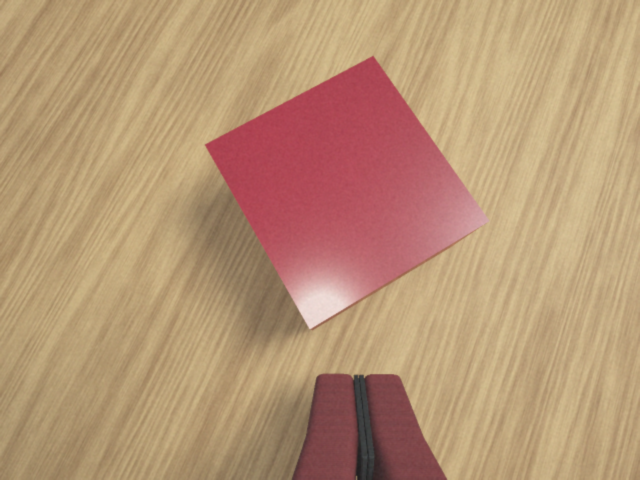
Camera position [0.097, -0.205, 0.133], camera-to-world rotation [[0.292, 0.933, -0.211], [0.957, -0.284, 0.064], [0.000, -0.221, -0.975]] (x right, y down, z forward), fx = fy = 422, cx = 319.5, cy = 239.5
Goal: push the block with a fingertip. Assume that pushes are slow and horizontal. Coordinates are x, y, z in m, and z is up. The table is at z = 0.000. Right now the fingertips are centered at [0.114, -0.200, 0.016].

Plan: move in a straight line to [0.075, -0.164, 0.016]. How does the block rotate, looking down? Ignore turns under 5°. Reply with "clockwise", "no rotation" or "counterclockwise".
counterclockwise

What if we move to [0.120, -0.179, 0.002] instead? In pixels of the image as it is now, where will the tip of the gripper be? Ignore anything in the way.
[427, 387]
